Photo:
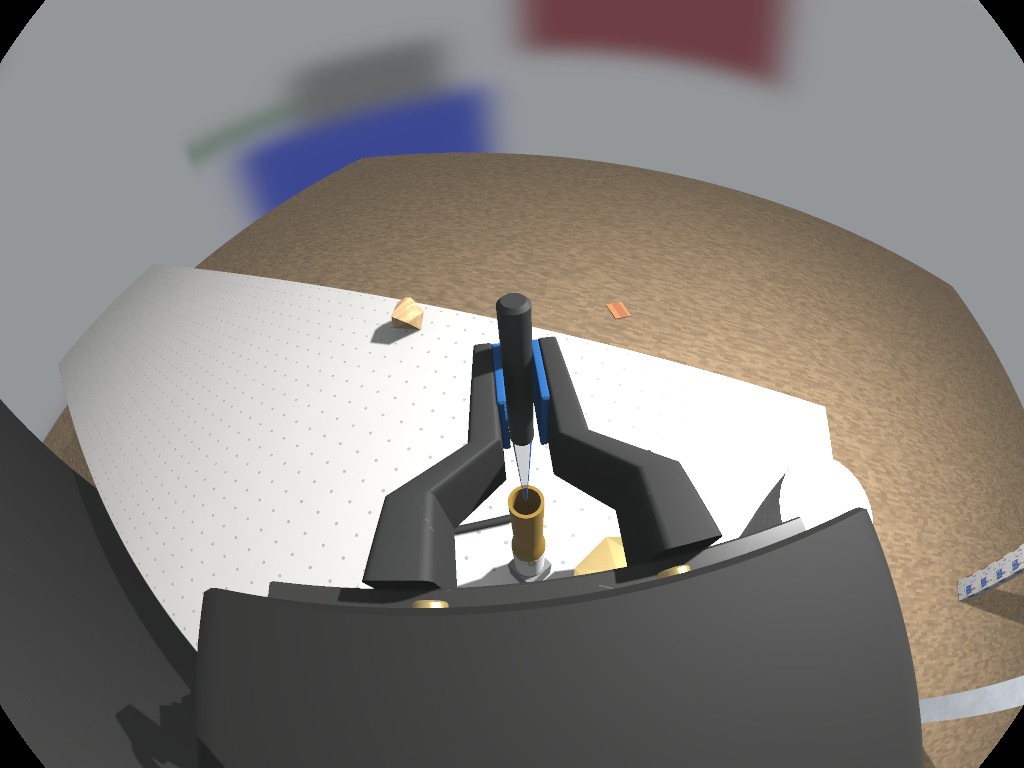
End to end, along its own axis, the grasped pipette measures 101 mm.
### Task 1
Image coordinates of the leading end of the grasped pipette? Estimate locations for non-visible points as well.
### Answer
(525, 499)
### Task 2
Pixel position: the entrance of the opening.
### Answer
(526, 501)
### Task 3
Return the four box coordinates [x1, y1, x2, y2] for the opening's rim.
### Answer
[511, 488, 540, 514]
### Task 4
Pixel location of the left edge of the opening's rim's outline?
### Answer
(511, 502)
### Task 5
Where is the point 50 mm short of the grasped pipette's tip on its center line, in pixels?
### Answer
(521, 436)
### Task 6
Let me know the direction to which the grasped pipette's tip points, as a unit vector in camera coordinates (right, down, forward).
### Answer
[0.05, 0.65, 0.76]
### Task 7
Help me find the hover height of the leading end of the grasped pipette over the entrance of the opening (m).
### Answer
0.0083 m
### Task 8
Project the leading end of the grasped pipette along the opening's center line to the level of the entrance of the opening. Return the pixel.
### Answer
(526, 506)
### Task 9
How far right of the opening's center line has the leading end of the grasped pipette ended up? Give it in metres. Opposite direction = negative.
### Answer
-0.0002
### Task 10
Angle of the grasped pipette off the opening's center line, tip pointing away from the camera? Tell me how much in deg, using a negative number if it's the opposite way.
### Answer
0
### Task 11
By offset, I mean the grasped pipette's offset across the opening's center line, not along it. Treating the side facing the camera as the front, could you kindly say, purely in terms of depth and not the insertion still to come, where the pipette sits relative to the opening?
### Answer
In front of it
